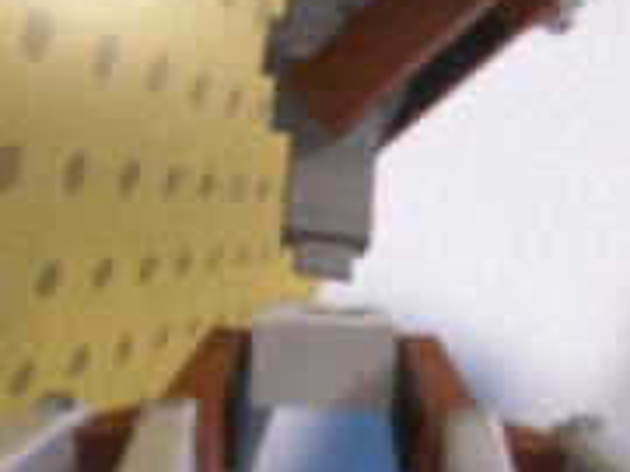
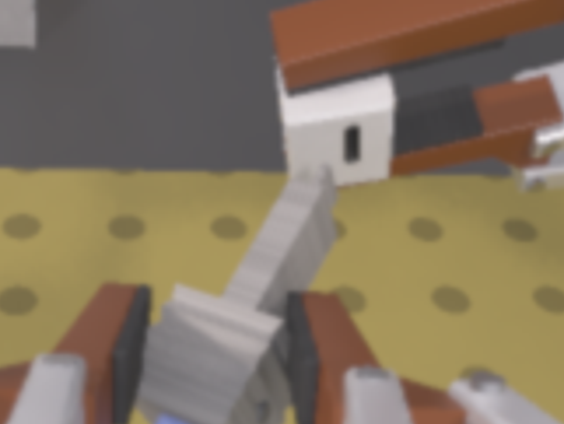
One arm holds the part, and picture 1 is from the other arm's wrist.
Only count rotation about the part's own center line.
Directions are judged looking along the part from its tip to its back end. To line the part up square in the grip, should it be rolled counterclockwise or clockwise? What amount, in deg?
19° counterclockwise
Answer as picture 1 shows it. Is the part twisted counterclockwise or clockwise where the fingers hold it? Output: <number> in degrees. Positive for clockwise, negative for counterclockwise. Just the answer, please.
19
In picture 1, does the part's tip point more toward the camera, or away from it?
Toward
